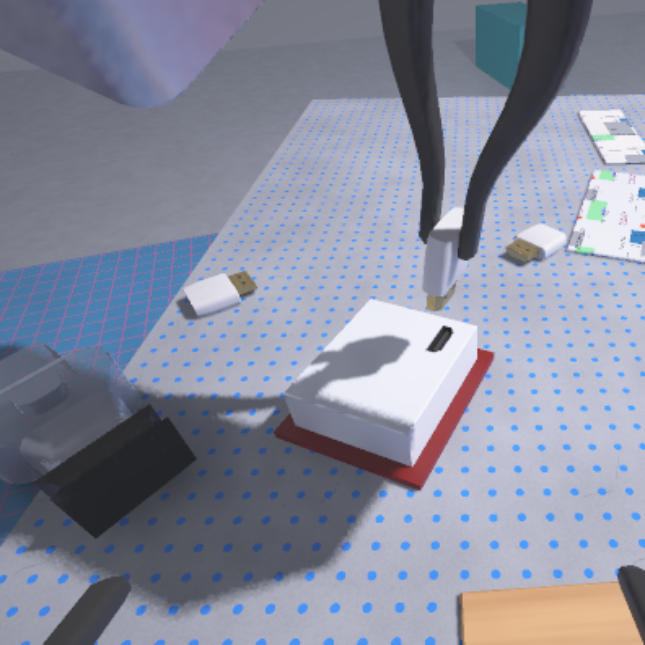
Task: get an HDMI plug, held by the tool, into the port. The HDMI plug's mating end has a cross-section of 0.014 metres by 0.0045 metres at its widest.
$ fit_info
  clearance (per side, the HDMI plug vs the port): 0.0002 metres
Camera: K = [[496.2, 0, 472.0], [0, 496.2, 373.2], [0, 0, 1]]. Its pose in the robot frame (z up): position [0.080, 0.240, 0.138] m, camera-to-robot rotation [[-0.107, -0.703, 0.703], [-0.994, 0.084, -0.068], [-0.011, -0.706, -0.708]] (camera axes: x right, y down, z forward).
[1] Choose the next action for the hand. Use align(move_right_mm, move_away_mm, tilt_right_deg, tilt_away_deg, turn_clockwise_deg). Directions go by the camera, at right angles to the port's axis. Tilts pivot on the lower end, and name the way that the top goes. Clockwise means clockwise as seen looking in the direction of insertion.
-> align(-1.2, 4.6, -9, 5, -1)

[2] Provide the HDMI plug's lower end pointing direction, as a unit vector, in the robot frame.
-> [0.09, 0.15, -0.98]

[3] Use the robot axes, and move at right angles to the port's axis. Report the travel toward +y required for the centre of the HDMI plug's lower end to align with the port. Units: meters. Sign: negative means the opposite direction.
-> 0.0011

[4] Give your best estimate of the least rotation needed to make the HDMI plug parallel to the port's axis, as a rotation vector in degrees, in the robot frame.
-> [-9, 5, 0]

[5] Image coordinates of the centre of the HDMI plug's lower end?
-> [442, 299]

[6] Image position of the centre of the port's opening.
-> [441, 339]

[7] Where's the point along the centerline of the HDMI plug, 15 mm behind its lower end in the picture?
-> [447, 261]

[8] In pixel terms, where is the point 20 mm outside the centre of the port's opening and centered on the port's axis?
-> [437, 293]

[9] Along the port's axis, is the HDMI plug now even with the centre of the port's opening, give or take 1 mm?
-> No

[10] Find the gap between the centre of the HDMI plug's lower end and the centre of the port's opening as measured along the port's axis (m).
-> 0.0210

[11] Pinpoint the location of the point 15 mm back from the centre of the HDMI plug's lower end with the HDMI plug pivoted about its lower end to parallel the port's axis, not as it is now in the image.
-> [439, 259]

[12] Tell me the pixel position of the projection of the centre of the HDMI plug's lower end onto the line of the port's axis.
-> [437, 291]
